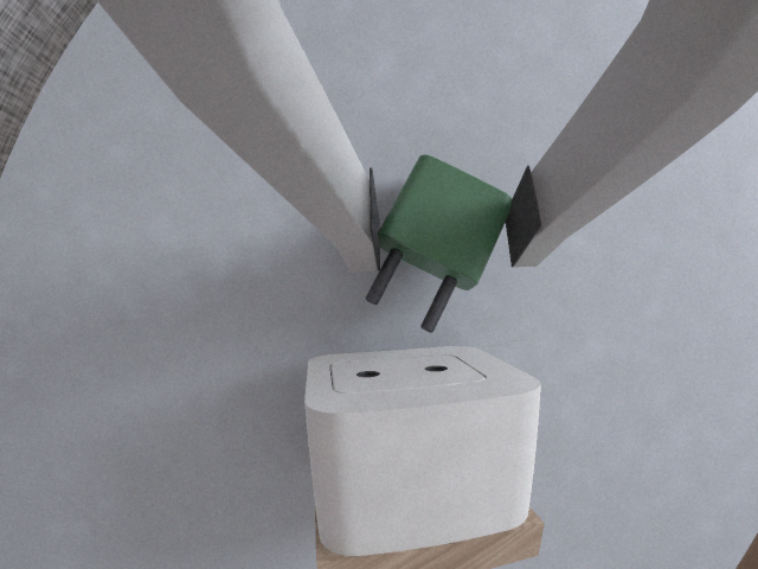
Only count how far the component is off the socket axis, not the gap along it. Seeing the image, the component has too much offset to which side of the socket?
The left
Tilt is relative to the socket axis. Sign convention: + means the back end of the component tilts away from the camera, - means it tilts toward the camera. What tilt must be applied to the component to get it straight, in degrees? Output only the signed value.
-14
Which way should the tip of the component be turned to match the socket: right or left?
Right
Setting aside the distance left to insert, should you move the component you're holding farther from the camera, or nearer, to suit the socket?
Nearer
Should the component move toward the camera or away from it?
toward
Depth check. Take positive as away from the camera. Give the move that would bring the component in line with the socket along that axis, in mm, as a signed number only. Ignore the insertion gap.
-16
